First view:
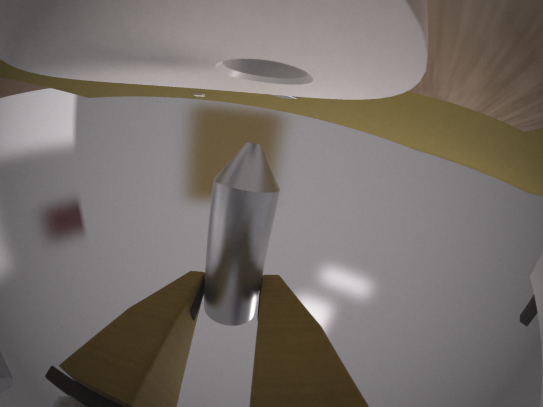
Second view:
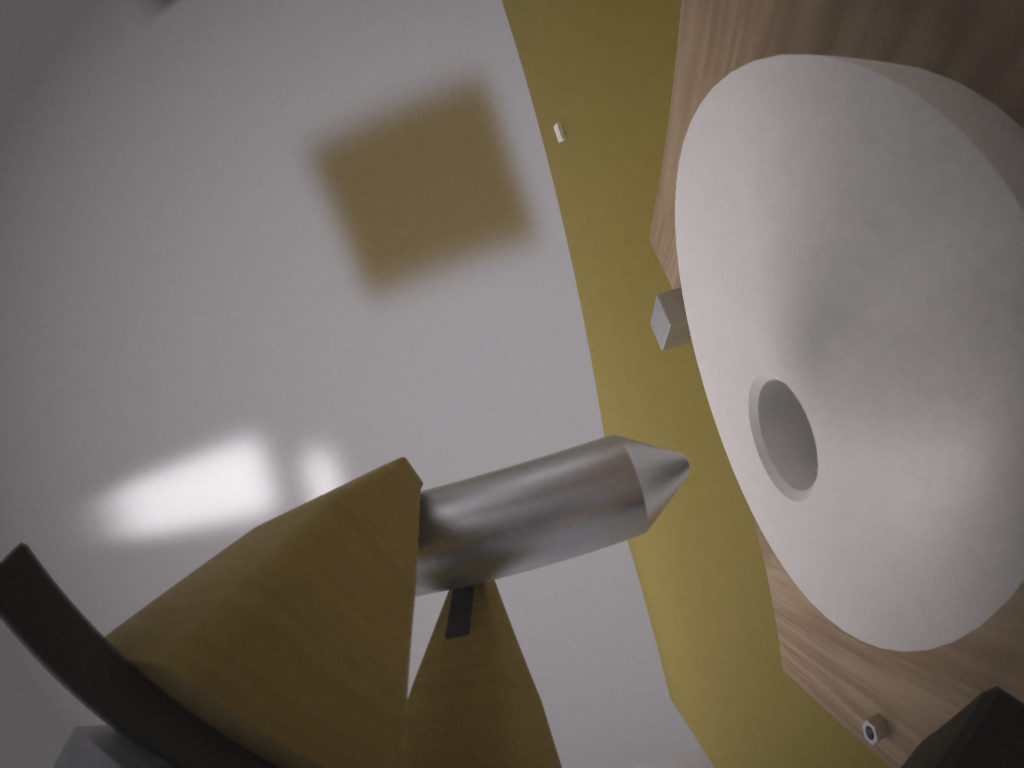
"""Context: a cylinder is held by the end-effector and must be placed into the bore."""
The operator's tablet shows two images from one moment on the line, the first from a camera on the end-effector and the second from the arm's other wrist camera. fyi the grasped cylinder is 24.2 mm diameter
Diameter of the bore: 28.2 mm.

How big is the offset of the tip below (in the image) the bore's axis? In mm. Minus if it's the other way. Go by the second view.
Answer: -2.6
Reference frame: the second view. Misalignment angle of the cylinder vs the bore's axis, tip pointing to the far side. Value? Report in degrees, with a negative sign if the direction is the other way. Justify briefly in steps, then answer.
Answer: Tip at [684, 463]
50 mm back along its center line: [478, 529]
If it were straight, that would be at [481, 523]
The difference has a component of 5.8 px to the near side
At about 1.16 px/mm, that's 5.8 / 1.16 = 5.0 mm
Its rear end leans asin(5.0 / 50) = 6° that way, so its tip points to the far side
Answer: +6
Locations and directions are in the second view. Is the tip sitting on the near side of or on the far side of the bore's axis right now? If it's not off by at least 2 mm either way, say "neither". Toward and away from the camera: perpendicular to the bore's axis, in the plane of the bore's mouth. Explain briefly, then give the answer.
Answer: The second view: tip at [684, 463], bore at [779, 438]
The first view: tip at [254, 143], bore at [264, 73]
Let g be the gap along the axis, d the offset away from the second view's camera, and s the offset downward in the second view
s ≈ -2.6 mm
In the second view it looks 23.1 mm out along the axis: 0.89 g + 0.45 d + 0.01 s = 23.1
In the first view it looks 0.1 mm across the axis (right is positive): 0.69 d + 0.73 s = 0.1
Solving: g = 24.5 mm, d = 2.9 mm
Answer: Far side
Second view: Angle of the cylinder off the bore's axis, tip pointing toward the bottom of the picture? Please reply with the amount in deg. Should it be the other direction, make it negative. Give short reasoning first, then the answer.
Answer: Tip at [684, 463]
50 mm back along its center line: [478, 529]
If it were straight, that would be at [481, 523]
The difference has a component of 5.8 px toward the bottom of the picture
At about 4.22 px/mm, that's 5.8 / 4.22 = 1.4 mm
Its rear end leans asin(1.4 / 50) = 2° that way, so its tip points toward the top of the picture
Answer: -2
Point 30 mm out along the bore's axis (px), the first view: [251, 160]
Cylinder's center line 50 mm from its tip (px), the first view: [234, 267]
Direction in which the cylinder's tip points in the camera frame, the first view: [0.18, -0.95, -0.25]
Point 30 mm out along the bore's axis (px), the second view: [668, 481]
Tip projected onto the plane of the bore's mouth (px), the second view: [771, 430]
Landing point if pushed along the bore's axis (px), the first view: [263, 75]
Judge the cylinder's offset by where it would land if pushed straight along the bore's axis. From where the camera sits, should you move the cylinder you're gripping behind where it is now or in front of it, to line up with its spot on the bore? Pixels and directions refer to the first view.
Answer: In front
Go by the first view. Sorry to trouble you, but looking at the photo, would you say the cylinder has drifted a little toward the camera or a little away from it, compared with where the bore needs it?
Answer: away
